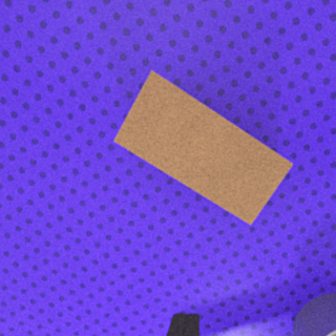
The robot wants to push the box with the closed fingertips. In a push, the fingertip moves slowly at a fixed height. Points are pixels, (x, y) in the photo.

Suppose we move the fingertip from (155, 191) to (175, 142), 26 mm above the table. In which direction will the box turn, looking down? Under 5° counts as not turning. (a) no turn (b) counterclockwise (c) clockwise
c

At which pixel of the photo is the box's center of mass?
(205, 151)

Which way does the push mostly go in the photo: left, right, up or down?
up
